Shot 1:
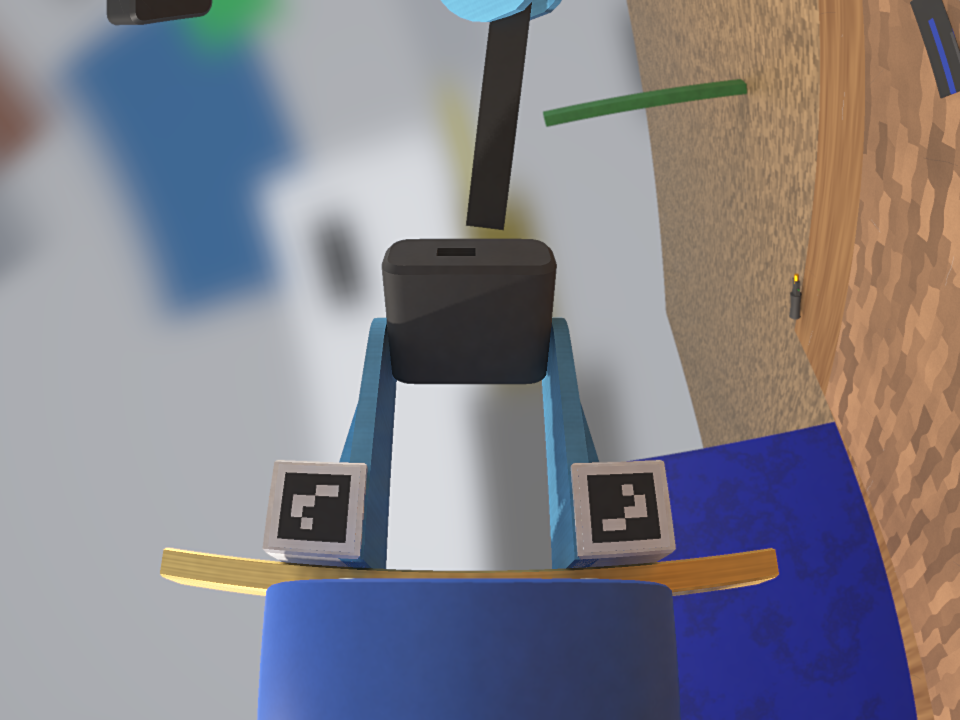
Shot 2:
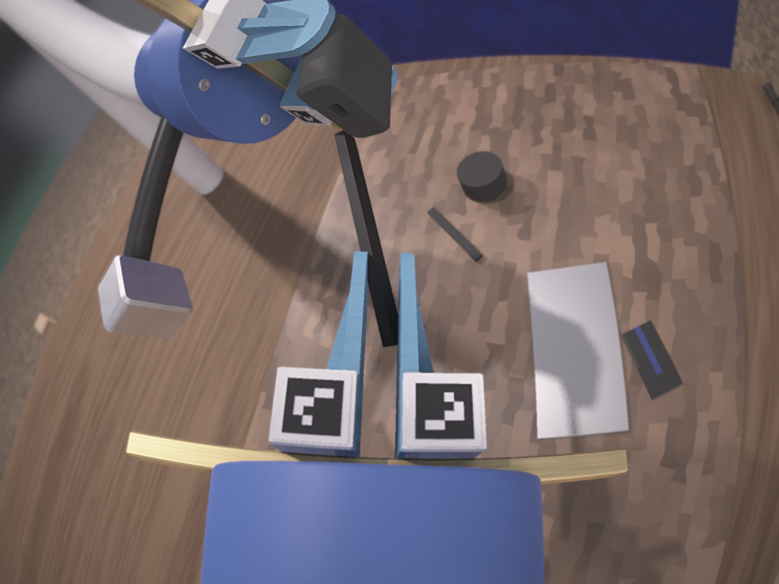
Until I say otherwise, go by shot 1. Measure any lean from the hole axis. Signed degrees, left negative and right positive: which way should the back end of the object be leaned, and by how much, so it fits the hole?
-6°
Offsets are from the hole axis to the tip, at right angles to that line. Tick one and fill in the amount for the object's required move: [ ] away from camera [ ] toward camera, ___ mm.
Away from camera, 1.6 mm
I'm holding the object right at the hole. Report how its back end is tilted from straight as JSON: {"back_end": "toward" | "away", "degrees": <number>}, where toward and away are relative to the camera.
{"back_end": "away", "degrees": 14}
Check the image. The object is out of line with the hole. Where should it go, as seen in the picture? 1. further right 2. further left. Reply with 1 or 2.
2
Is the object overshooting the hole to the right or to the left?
right
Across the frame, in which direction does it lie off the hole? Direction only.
right
